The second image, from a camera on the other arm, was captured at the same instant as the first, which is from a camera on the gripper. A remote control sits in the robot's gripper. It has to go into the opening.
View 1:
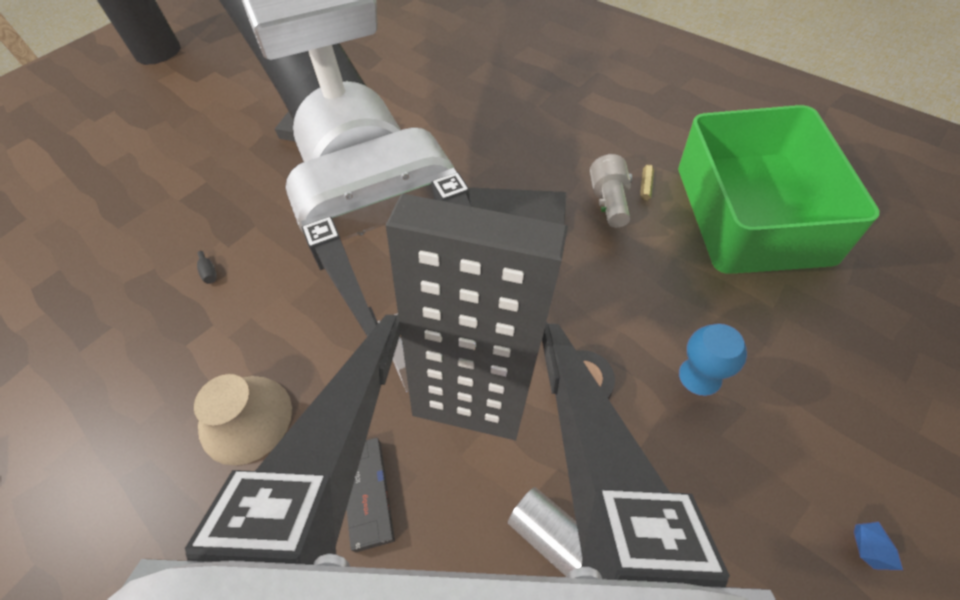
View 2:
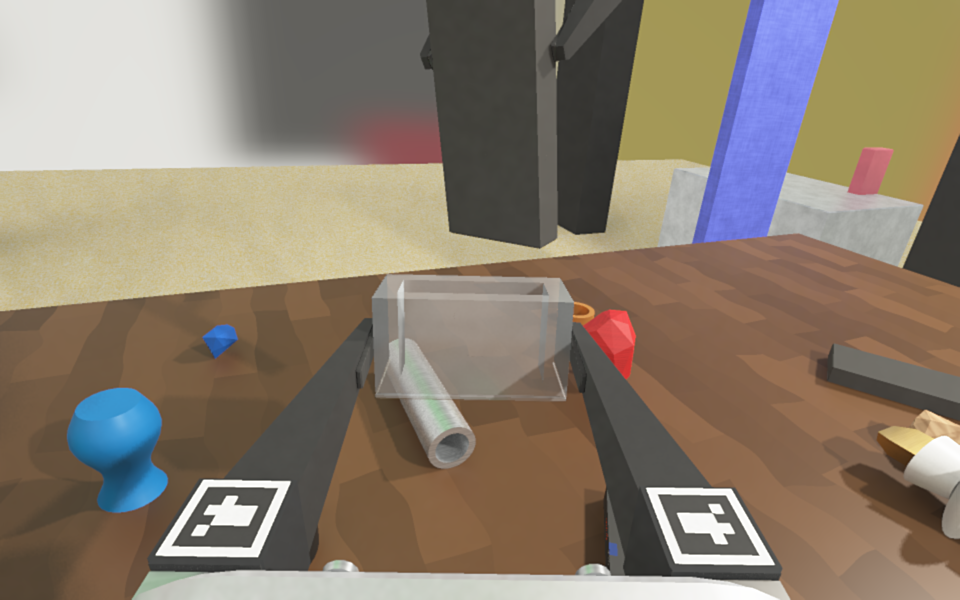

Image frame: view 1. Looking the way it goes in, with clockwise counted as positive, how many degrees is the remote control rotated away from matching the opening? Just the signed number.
+38.5

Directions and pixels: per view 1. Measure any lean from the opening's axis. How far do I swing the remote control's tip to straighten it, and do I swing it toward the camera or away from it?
8.9°, away from the camera

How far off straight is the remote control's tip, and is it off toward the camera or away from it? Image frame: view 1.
8.9°, toward the camera

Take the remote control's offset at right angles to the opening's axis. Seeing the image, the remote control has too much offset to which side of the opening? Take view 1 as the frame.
The right

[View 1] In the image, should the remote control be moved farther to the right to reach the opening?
No

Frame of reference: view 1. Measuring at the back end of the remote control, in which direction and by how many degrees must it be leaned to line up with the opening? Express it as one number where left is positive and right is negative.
+2.8°

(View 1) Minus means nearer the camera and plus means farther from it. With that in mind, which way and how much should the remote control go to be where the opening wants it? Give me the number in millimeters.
+48 mm

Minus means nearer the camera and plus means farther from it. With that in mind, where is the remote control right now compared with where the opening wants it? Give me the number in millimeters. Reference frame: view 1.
-48 mm

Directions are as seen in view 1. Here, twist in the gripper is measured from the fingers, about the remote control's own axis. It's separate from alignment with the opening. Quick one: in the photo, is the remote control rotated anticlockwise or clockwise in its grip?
It's rotated clockwise in its grip.
